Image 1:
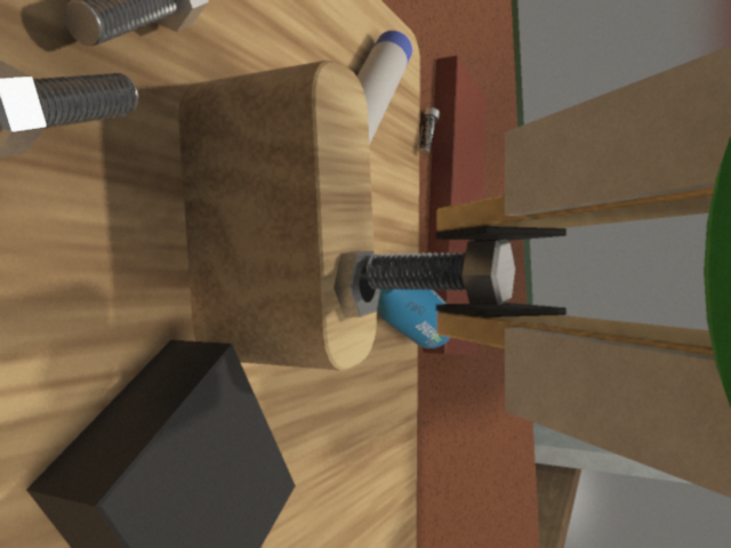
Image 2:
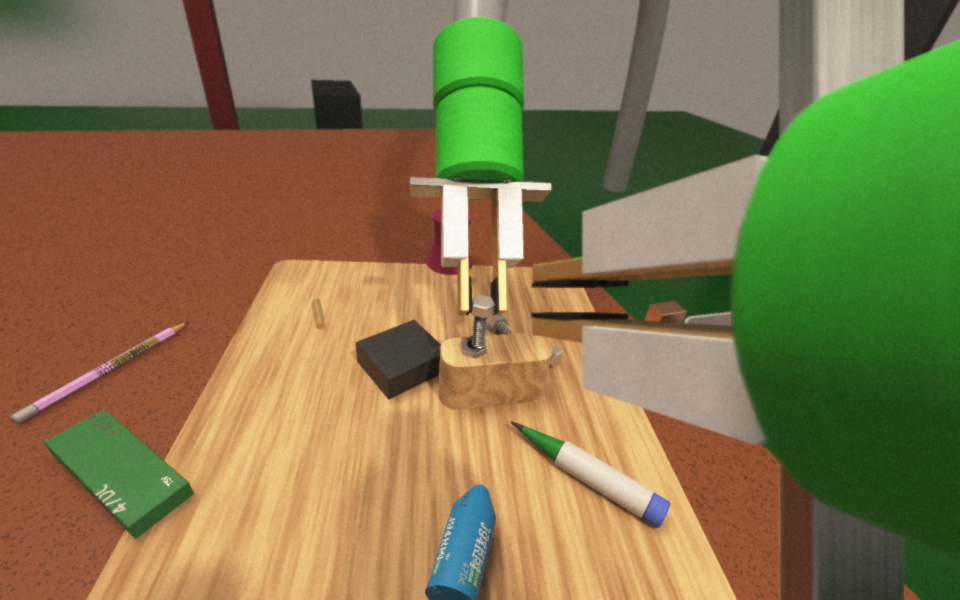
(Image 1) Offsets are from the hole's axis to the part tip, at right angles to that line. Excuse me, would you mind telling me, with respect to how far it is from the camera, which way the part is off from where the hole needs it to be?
Too far from the camera
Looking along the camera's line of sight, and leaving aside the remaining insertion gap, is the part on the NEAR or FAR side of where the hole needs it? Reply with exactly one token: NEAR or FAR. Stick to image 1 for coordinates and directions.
FAR
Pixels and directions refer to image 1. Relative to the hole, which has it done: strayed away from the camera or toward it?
away
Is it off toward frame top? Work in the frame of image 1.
Yes
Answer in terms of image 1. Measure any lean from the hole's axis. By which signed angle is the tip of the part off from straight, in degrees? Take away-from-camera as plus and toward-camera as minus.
+3.2°
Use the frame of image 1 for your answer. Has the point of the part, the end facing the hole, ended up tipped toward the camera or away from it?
Away from it
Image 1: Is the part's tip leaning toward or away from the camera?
It's leaning away from the camera.
